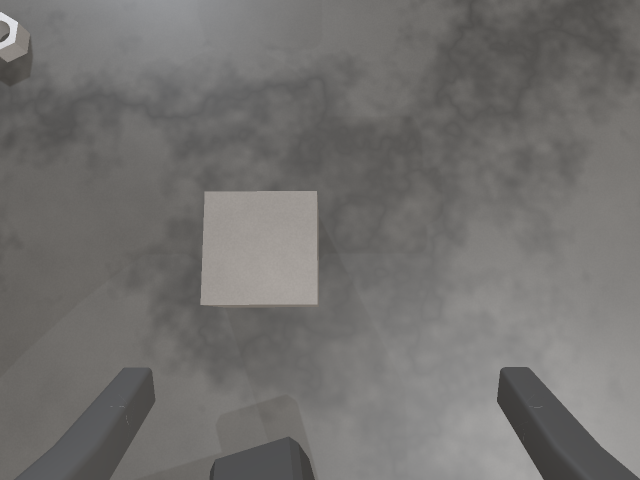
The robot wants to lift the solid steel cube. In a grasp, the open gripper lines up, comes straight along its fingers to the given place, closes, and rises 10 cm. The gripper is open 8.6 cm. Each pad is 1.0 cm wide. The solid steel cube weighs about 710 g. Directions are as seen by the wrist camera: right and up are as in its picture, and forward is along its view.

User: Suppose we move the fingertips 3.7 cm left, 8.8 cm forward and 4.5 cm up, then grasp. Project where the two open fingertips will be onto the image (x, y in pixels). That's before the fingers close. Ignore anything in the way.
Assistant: [140, 221] and [336, 221]

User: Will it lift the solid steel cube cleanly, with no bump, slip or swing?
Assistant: Yes

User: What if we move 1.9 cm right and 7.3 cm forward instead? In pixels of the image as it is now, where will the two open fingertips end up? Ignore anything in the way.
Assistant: [264, 329] and [476, 329]

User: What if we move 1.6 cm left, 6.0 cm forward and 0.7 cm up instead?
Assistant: [166, 318] and [394, 318]

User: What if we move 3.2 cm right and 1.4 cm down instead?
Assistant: [282, 440] and [627, 440]

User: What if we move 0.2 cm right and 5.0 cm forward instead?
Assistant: [209, 342] and [451, 342]

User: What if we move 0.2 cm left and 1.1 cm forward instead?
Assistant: [159, 373] and [474, 373]

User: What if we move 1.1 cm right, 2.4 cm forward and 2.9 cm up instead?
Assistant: [218, 266] and [505, 265]
